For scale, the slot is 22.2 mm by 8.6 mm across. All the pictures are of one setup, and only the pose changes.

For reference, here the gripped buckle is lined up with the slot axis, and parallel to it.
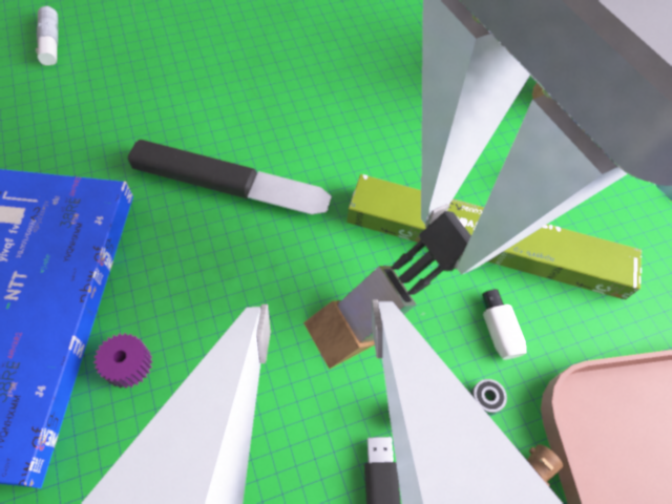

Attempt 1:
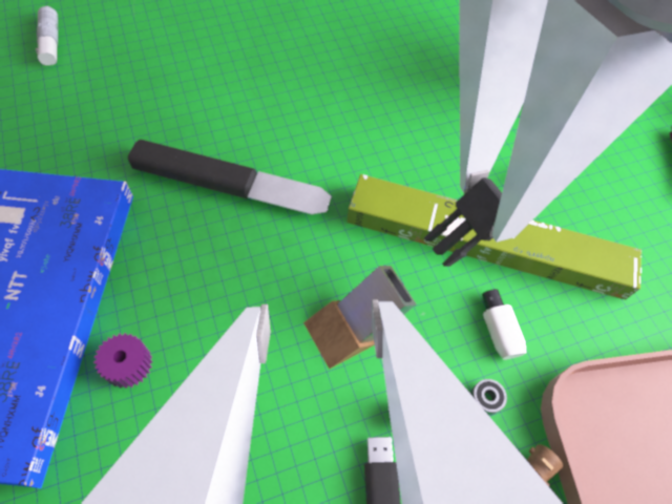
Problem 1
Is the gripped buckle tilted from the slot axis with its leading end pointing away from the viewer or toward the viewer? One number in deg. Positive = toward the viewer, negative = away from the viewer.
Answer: 0
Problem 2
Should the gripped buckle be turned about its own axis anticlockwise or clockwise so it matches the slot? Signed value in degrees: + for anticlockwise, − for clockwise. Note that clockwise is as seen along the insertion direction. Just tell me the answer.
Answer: 0
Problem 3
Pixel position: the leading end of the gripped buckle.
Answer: [436, 252]
